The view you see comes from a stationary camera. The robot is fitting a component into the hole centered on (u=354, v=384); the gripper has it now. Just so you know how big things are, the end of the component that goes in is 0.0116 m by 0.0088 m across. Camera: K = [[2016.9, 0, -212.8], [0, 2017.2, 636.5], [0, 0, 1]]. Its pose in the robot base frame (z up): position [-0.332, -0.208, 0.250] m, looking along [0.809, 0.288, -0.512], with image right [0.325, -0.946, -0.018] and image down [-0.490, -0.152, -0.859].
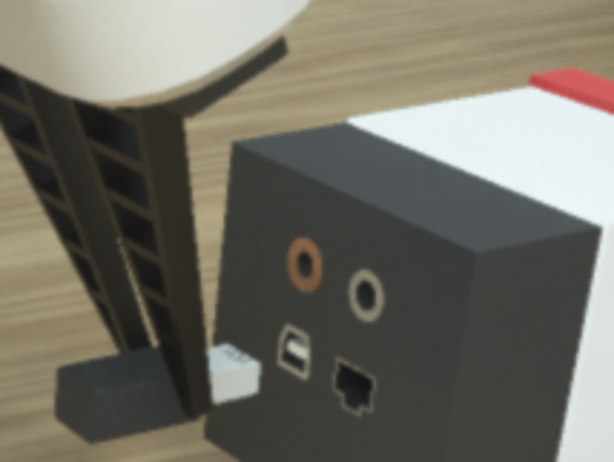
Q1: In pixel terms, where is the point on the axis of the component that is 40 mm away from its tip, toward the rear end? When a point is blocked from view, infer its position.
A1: (82, 403)
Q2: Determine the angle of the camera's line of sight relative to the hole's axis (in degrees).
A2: 52.7°
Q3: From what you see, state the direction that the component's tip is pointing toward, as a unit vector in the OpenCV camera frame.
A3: [0.91, -0.23, 0.35]
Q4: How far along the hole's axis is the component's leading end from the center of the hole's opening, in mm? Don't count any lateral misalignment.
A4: 20.2 mm
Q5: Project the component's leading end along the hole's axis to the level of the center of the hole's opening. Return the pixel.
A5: (320, 351)
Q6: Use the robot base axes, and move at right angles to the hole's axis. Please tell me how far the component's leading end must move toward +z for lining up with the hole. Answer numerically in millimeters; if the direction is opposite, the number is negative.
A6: -3.0
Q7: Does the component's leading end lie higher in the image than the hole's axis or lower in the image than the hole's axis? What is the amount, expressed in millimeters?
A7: higher, 8.4 mm
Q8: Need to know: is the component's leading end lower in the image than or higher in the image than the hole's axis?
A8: higher
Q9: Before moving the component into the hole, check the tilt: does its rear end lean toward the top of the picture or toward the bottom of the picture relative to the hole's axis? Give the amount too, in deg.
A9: 0.0°
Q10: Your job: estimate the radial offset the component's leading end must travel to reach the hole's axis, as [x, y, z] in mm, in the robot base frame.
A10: [-8.7, -8.3, -3.0]
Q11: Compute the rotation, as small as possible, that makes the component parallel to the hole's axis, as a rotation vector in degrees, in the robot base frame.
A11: [0, 0, 0]
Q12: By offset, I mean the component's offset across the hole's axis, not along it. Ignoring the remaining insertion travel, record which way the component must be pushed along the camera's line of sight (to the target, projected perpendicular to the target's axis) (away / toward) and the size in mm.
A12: Toward, 9.0 mm
